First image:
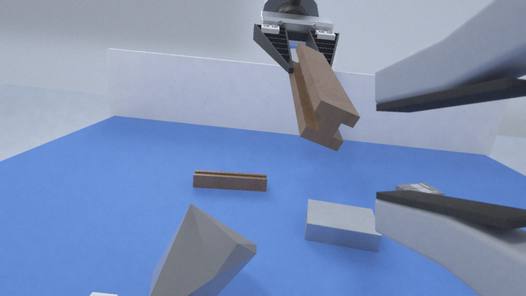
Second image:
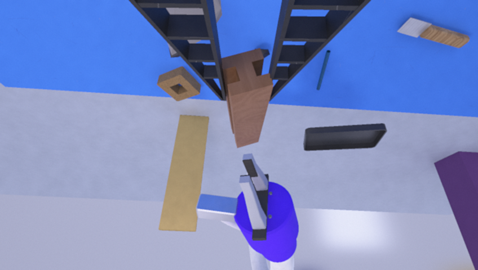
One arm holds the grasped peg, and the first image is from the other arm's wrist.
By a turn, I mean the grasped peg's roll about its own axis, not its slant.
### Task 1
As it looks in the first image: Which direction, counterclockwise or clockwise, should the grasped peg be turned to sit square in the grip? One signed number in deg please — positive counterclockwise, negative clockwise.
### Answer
+18
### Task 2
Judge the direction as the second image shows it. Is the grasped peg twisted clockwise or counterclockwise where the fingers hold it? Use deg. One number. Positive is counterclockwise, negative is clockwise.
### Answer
+18
